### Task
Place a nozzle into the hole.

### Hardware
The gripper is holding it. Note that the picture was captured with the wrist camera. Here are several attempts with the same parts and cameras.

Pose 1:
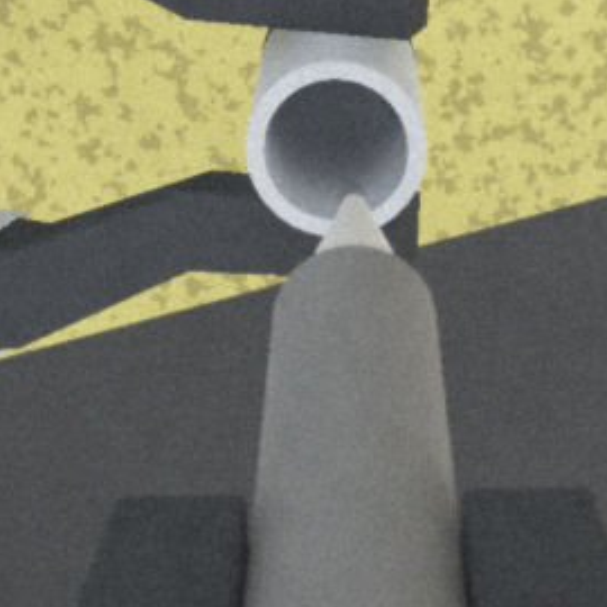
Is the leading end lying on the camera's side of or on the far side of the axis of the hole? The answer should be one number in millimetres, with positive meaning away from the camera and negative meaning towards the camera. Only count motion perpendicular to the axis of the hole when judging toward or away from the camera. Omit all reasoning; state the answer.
0.6

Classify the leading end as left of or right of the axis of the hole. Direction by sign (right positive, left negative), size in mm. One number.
2.0

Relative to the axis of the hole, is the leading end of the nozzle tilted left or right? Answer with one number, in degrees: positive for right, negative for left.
0

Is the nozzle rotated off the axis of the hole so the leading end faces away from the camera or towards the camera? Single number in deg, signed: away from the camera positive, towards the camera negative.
0

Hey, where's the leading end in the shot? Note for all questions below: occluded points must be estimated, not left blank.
[354, 204]

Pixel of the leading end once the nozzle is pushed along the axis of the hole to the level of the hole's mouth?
[353, 156]

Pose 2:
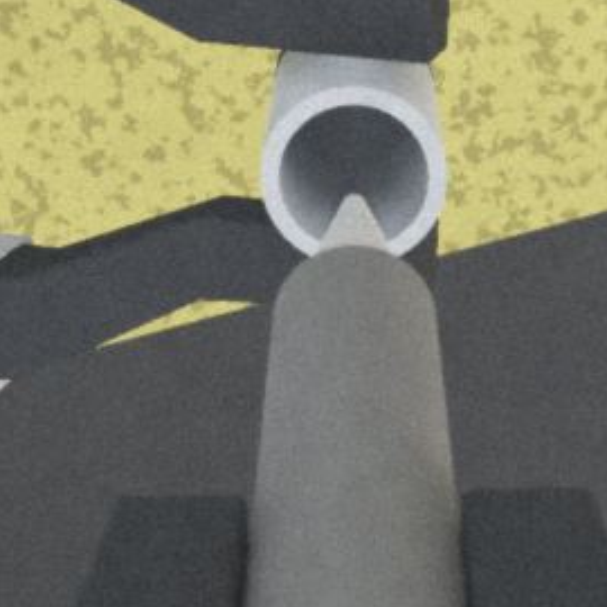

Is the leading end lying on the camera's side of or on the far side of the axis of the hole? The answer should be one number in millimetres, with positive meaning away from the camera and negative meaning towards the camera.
0.0

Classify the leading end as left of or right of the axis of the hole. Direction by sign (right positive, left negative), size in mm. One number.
0.0

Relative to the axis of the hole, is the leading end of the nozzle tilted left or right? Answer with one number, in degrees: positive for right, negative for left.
0

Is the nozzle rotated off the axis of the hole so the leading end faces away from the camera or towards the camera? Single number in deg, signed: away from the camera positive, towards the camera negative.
0

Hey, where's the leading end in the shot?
[354, 204]

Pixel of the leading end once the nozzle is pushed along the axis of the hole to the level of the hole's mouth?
[353, 178]

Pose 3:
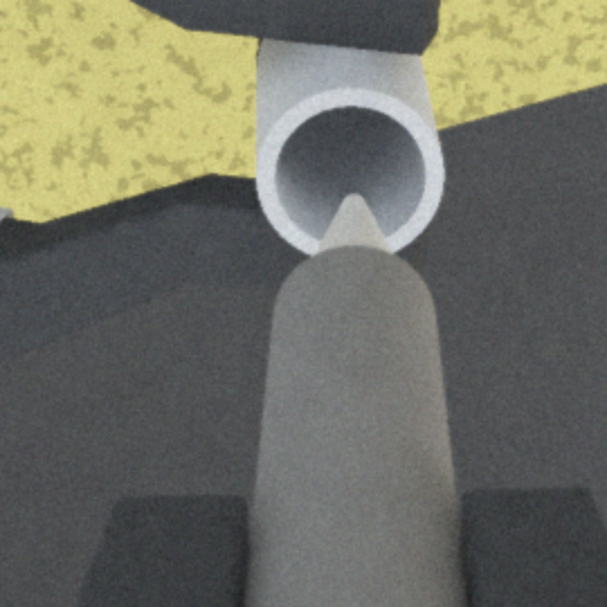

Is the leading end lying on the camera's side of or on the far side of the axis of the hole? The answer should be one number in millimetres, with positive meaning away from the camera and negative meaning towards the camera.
-0.3

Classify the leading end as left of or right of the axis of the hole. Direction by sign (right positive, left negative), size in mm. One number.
0.1

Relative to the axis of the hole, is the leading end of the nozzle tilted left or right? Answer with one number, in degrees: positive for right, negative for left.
2

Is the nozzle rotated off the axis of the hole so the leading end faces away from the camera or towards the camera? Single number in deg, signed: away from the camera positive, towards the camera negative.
6

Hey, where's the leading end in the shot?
[354, 204]

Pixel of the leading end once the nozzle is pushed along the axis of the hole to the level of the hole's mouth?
[350, 175]

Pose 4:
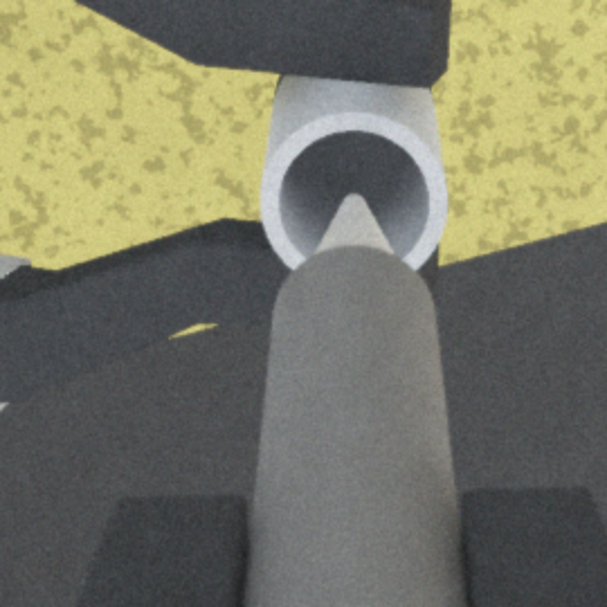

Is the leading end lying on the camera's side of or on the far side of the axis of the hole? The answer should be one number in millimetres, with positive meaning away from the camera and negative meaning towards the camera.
-2.1

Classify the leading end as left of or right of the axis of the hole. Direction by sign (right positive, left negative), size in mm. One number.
0.0

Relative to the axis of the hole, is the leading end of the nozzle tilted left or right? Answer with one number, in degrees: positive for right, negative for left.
0

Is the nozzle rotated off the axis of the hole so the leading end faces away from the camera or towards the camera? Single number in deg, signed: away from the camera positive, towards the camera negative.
0

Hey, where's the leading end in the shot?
[354, 204]

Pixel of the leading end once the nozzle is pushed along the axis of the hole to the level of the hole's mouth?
[353, 185]
